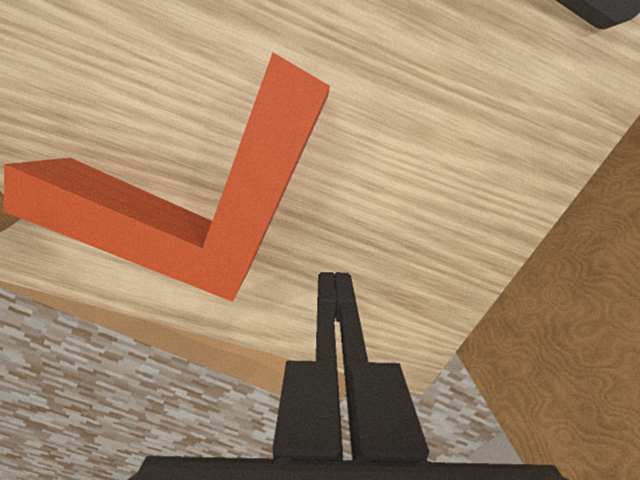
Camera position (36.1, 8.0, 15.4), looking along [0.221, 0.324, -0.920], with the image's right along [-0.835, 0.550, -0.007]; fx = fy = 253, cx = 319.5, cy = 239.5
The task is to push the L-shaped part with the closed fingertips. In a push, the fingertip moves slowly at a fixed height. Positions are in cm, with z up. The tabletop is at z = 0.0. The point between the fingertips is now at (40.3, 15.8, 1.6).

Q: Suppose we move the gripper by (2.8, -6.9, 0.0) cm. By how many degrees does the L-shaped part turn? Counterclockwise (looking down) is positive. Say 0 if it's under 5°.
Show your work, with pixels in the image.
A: The push goes from (333, 282) to (229, 219).
In the image, it goes mostly left.
The center of mass is at (199, 205).
The push's line passes through the center of mass.
Pushing left, through the center of mass, slides it with almost no turn.
Answer: 0

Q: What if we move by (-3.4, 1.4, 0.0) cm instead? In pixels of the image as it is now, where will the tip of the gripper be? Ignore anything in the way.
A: (391, 273)

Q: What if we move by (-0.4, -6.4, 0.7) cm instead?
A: (276, 199)
